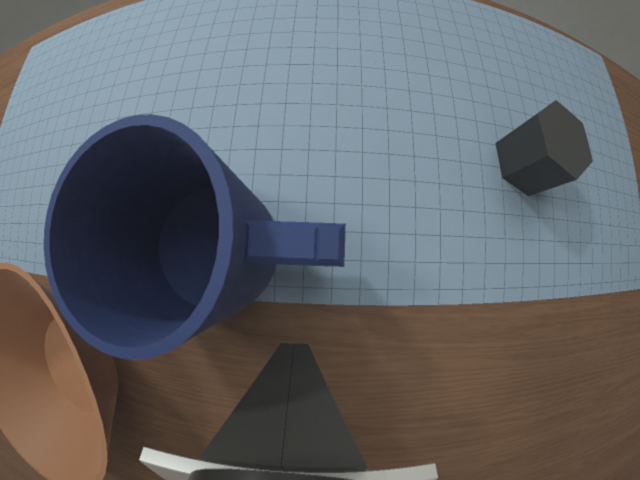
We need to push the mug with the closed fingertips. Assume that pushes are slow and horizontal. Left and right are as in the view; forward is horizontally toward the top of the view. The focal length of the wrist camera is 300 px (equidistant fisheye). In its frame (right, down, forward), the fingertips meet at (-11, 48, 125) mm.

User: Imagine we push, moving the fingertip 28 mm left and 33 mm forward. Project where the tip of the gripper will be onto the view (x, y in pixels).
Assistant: (231, 275)

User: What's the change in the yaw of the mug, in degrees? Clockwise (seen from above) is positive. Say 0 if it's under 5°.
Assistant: 0

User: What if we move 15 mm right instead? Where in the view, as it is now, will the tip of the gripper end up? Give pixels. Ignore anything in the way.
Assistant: (329, 349)
